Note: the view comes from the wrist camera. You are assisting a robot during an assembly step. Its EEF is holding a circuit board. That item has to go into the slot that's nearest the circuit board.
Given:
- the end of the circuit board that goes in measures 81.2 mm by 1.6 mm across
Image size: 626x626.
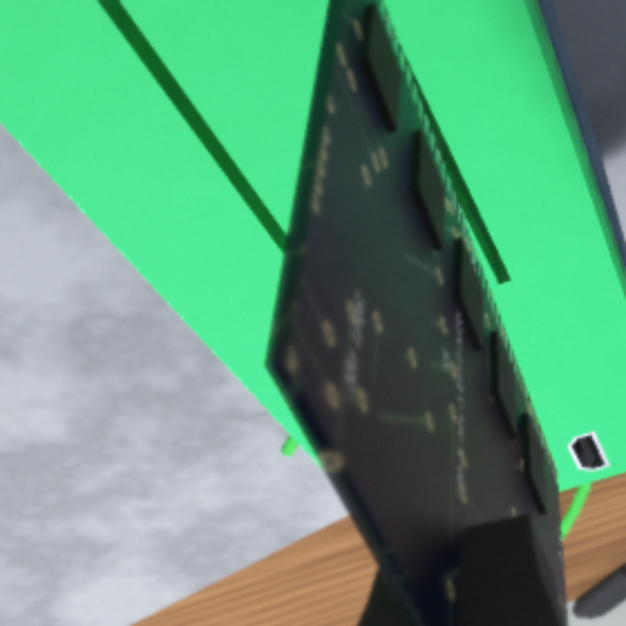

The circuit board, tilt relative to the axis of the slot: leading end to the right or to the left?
right
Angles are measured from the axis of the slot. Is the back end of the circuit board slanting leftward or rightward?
It slants leftward.
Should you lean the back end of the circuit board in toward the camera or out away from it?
away
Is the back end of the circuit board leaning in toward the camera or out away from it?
toward
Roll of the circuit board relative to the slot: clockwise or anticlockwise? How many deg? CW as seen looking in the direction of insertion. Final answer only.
clockwise, 1 deg
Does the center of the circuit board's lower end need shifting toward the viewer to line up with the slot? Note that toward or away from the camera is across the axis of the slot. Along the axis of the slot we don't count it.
no
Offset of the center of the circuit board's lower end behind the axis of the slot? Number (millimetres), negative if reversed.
-1.0
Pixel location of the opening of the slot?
(421, 109)
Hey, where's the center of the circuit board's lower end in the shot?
(469, 249)
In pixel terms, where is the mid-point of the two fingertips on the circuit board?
(470, 553)
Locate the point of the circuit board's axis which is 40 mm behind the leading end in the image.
(470, 475)
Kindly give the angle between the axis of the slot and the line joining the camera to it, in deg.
44 deg
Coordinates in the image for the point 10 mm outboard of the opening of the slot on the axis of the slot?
(432, 164)
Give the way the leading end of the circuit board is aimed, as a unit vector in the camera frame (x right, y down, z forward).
[0.01, -0.74, 0.67]
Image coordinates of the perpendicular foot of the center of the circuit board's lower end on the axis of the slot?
(450, 258)
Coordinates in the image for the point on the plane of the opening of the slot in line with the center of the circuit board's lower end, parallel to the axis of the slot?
(438, 99)
